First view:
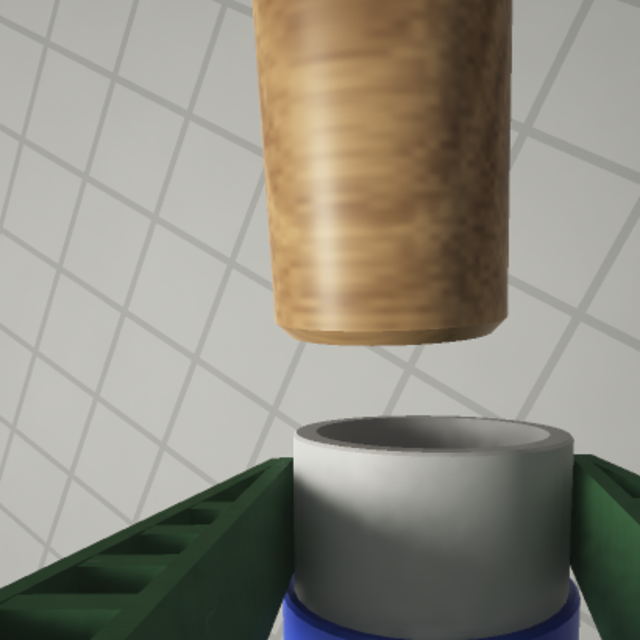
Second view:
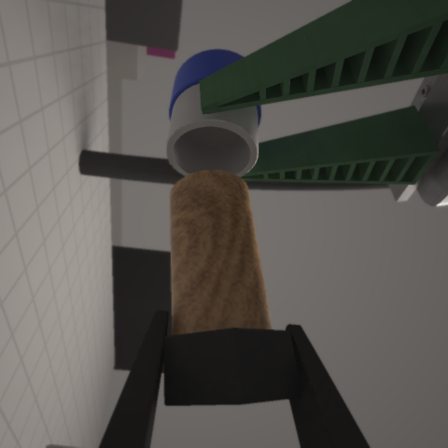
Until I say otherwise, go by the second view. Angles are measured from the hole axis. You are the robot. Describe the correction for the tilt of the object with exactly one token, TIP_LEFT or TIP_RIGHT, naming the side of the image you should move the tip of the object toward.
TIP_RIGHT
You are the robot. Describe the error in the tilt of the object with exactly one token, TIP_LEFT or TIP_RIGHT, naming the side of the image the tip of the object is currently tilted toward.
TIP_LEFT
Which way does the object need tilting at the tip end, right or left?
Right
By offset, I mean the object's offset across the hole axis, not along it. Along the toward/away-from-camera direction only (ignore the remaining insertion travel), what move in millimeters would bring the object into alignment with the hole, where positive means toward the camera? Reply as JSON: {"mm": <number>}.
{"mm": 6}
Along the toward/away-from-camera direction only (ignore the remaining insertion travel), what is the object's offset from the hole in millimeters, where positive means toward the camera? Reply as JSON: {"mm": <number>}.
{"mm": -6}
